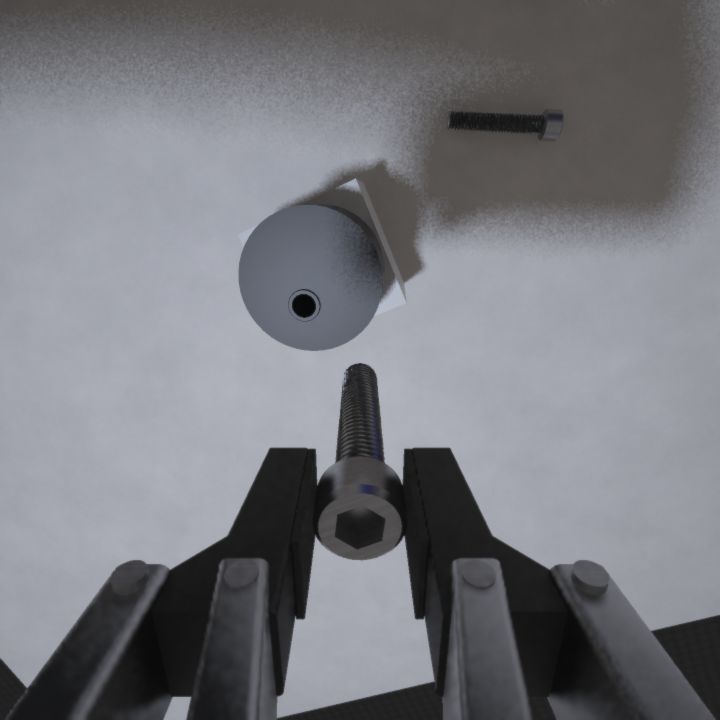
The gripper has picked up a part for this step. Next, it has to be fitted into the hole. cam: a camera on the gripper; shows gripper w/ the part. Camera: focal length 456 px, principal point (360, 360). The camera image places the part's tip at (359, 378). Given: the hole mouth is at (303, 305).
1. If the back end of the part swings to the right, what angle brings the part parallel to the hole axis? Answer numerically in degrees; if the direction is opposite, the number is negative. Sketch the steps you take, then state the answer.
Tip at (359, 378)
50 mm back along its center line: (359, 461)
If it were straight, that would be at (345, 455)
The difference has a component of 14.9 px to the right
At about 4.17 px/mm, that's 14.9 / 4.17 = 3.6 mm
Its back end leans asin(3.6 / 50) = 4° that way, so its tip points to the left
Answer: -4

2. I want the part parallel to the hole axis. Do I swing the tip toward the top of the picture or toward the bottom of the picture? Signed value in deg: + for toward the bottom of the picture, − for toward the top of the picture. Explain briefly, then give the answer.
Tip at (359, 378)
50 mm back along its center line: (359, 461)
If it were straight, that would be at (345, 455)
The difference has a component of 6.0 px toward the bottom of the picture
At about 3.65 px/mm, that's 6.0 / 3.65 = 1.6 mm
Its back end leans asin(1.6 / 50) = 2° that way, so its tip points toward the top of the picture
Answer: 2

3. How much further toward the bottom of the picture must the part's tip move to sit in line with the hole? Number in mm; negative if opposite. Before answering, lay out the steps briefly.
Tip at (359, 378), hole at (303, 305)
Gap along the axis ≈ 88.1 mm
Pushed straight in, it lands at (372, 316)
Its miss has a component of 9.8 px toward the bottom of the picture
Scale that way ≈ 1.87 px/mm
Offset = 9.8 / 1.87 = 5.2 mm
Answer: -5.2
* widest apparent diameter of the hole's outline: 25 px
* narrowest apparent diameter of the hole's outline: 23 px
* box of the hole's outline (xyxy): [291, 293, 316, 317]
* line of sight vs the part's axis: 23°
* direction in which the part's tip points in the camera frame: [0.00, -0.36, 0.93]
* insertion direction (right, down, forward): [0.07, -0.33, 0.94]
